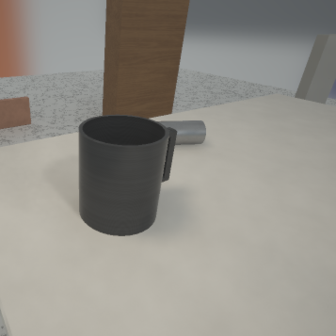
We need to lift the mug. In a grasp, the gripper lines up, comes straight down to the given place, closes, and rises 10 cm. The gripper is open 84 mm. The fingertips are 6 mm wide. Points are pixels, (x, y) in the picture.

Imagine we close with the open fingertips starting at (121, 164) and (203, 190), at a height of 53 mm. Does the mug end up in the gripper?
Yes.
